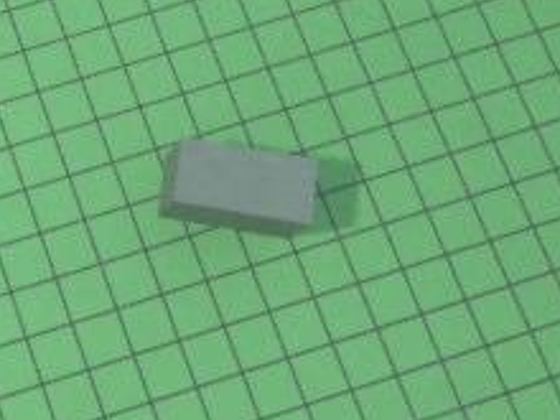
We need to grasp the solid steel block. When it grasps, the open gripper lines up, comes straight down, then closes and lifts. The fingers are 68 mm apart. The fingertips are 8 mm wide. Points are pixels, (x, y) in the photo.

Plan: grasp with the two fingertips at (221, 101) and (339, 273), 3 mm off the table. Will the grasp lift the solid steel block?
No.
